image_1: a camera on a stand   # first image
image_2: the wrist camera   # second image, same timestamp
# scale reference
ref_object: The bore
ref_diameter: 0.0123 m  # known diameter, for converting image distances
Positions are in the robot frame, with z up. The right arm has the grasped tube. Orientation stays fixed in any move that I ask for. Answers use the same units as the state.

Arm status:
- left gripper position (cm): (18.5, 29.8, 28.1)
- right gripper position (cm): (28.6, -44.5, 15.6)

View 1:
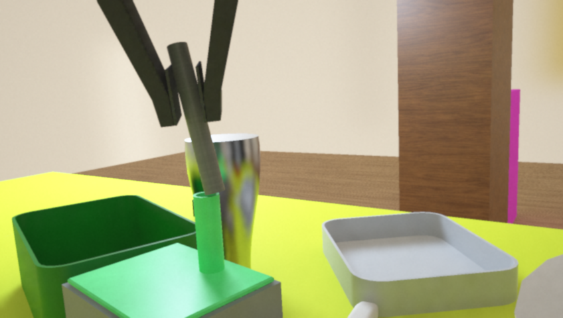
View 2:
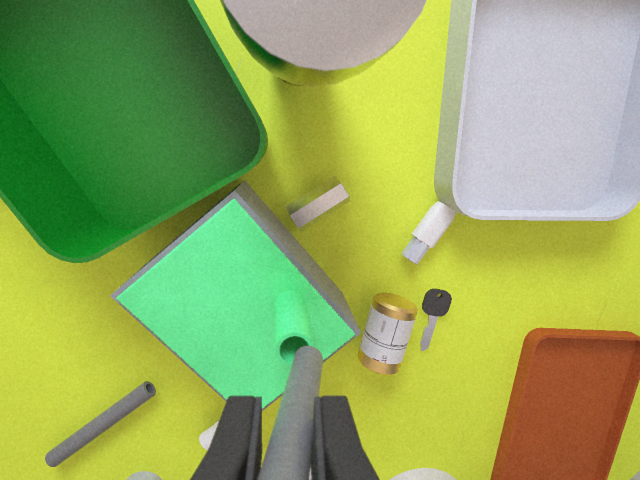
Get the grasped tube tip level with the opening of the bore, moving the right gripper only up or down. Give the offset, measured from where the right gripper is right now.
(0.0, 0.0, -0.2)
